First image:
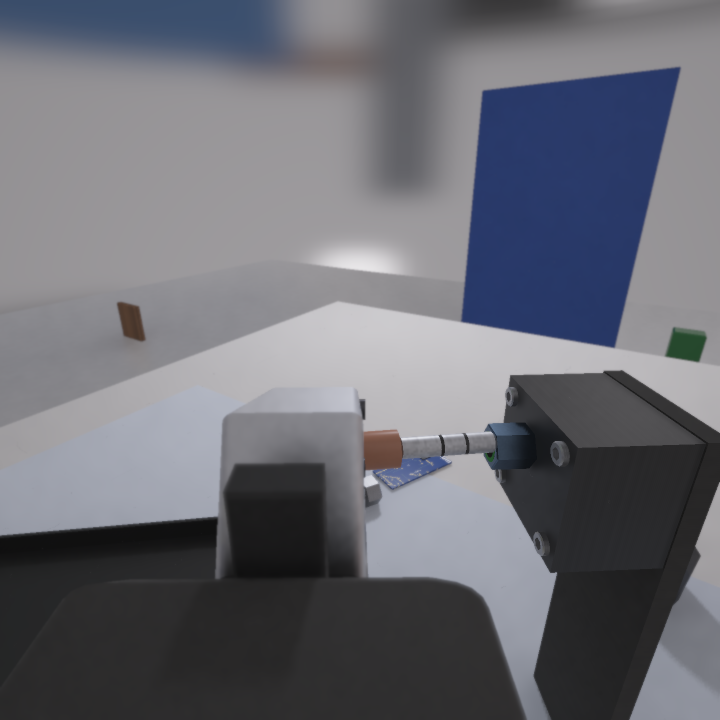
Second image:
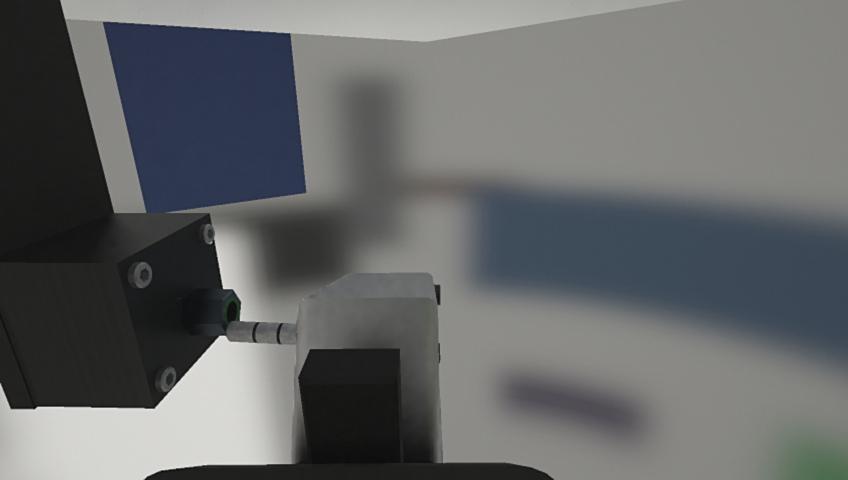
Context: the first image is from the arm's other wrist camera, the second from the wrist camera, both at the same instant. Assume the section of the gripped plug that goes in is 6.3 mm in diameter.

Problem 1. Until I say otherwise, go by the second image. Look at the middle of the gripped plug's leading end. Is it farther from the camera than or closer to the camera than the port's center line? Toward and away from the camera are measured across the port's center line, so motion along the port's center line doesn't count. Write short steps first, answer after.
The second image: tip at (229, 331), port at (231, 312)
The first image: tip at (494, 441), port at (489, 446)
Let g be the gap along the axis, d the offset away from the second image's camera, and s the offset downward in the second image
s ≈ 5.8 mm
In the second image it looks -0.3 mm out along the axis: 0.9 g + 0.43 d - 0.01 s = -0.3
In the first image it looks -1.4 mm across the axis (down is positive): -0.9 d - 0.43 s = -1.4
Solving: g = 0.3 mm, d = -1.2 mm
So: Closer
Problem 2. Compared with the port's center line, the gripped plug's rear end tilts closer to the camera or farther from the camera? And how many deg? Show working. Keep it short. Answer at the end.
Tip at (229, 331)
20 mm back along its center line: (292, 334)
If it were straight, that would be at (293, 331)
The difference has a component of 1.3 px closer to the camera
At about 1.1 px/mm, that's 1.3 / 1.1 = 1.2 mm
Its rear end leans asin(1.2 / 20) = 3° that way, so its tip points farther from the camera
So: Closer, 3°
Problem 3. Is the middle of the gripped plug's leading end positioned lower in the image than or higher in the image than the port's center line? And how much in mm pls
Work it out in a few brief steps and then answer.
Tip at (229, 331), port at (231, 312)
Gap along the axis ≈ 0.3 mm
Pushed straight in, it lands at (228, 331)
Its miss has a component of 19.0 px down in the image
Scale that way ≈ 3.3 px/mm
Offset = 19.0 / 3.3 = 5.8 mm
So: Lower, 5.8 mm
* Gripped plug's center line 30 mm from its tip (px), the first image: (397, 448)
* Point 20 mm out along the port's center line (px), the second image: (295, 312)
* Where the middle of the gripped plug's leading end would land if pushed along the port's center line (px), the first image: (495, 441)
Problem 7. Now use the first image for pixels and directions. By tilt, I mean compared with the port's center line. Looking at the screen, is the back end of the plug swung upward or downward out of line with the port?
downward
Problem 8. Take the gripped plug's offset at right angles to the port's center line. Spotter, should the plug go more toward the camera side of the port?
No
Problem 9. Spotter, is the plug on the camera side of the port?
Yes
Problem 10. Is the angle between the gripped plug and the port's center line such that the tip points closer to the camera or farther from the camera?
Farther
